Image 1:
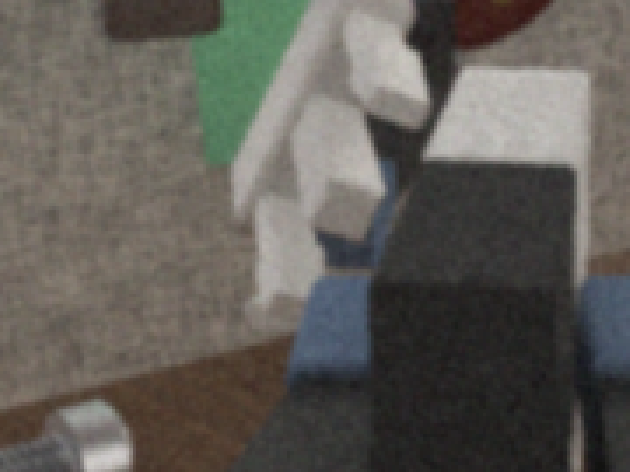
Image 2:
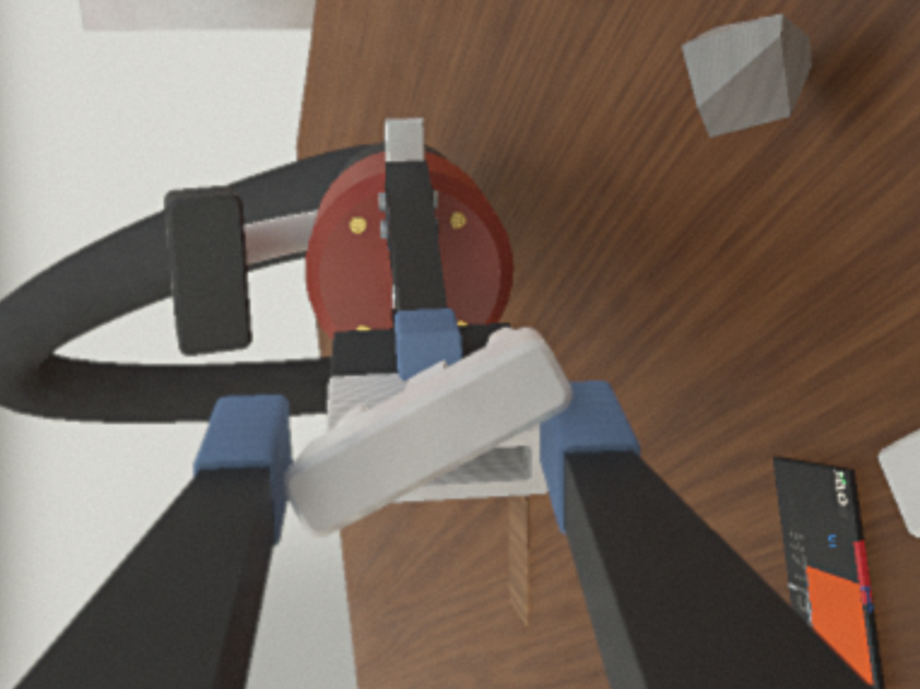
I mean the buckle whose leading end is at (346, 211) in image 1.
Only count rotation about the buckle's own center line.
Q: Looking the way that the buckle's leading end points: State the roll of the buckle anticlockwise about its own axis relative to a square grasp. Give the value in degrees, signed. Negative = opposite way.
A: 26
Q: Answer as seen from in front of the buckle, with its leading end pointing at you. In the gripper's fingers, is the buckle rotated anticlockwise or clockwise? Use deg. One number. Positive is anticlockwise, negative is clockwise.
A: -26
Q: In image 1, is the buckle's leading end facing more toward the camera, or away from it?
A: toward
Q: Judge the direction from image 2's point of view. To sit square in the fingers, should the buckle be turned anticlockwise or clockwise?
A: clockwise
